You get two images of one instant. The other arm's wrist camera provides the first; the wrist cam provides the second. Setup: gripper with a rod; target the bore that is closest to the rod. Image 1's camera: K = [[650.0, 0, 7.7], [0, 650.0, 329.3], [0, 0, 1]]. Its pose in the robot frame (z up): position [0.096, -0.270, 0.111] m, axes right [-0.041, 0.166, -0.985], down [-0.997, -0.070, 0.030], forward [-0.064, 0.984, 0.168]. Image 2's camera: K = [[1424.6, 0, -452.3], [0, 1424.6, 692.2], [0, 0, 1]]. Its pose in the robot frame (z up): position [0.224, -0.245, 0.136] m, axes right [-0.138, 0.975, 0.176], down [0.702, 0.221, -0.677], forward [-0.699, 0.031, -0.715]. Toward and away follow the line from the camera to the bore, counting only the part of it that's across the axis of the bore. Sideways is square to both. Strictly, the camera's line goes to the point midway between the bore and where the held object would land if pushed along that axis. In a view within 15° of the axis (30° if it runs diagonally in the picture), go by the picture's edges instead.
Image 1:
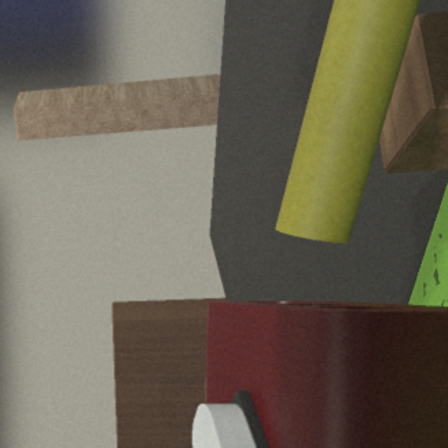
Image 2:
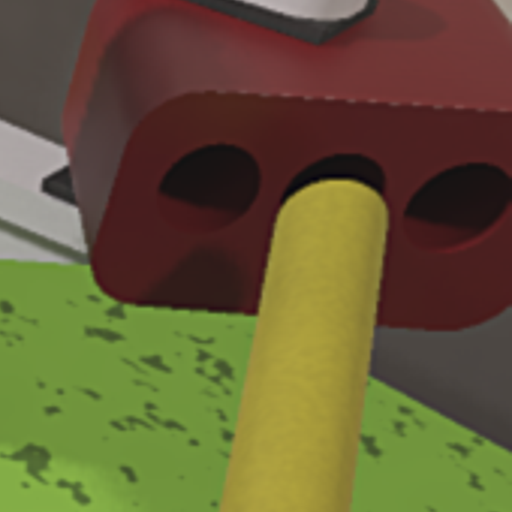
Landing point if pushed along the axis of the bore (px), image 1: (309, 305)
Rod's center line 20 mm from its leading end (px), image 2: (306, 373)
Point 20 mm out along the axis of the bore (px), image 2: (386, 321)
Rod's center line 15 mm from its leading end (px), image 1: (346, 106)
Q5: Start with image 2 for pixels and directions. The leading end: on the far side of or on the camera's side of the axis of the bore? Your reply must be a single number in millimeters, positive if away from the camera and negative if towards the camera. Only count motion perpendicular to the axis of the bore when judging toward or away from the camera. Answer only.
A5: -3.4
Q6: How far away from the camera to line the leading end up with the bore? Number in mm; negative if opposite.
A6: 3.4
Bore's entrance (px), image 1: (315, 304)
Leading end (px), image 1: (311, 235)
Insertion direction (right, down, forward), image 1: [0.00, 1.00, 0.07]
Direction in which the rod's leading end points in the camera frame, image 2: [0.38, -0.76, 0.53]
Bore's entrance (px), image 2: (332, 199)
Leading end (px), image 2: (330, 224)
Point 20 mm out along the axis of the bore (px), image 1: (320, 145)
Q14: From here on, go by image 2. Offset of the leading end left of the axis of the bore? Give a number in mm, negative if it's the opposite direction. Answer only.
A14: 0.8
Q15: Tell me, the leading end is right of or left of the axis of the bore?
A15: Left
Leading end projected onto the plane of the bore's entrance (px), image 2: (309, 175)
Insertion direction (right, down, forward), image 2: [0.14, -0.73, 0.67]
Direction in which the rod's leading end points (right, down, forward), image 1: [-0.13, 0.94, 0.31]
